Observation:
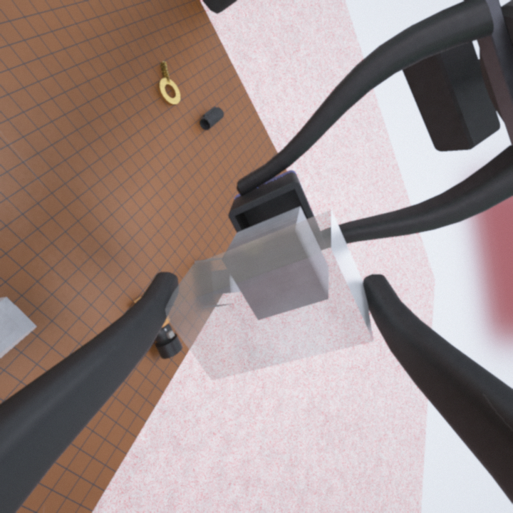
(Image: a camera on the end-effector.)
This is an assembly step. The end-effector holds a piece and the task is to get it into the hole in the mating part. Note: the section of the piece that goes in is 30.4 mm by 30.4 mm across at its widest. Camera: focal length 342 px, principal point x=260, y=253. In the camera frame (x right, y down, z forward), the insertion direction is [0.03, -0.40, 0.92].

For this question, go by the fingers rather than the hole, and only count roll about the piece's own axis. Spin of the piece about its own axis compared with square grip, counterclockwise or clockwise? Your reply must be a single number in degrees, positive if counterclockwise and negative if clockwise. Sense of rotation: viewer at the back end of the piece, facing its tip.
27
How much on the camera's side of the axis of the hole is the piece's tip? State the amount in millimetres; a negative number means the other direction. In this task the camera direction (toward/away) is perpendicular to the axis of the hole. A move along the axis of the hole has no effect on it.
-2.7
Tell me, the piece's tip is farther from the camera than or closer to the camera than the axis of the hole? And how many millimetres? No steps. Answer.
2.7 mm farther
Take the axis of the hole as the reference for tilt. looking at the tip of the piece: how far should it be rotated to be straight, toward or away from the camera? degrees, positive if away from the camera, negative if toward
+4°
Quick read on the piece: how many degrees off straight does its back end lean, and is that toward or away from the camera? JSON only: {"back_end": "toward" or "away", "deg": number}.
{"back_end": "away", "deg": 4}
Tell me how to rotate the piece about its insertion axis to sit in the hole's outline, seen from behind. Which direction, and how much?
Clockwise, 2 degrees
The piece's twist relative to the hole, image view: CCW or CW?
CCW
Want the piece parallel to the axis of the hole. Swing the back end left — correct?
No
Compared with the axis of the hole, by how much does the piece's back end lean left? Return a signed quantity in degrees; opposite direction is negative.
9
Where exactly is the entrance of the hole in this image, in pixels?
x=277, y=231
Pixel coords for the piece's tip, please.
x=283, y=248
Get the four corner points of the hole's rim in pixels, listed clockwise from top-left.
x=234, y=215, x=294, y=188, x=319, y=245, x=262, y=269
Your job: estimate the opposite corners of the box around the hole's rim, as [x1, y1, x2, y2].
[234, 188, 319, 269]
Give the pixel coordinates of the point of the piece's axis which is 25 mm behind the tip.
x=275, y=277
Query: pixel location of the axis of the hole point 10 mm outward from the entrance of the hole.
x=278, y=238
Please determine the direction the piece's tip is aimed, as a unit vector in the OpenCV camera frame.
[0.18, -0.46, 0.87]
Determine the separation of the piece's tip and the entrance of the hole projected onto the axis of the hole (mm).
15.1
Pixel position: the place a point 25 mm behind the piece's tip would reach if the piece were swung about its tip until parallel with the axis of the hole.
x=285, y=273
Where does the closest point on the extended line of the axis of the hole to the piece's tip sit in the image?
x=278, y=242
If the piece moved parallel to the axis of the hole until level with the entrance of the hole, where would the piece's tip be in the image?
x=282, y=236
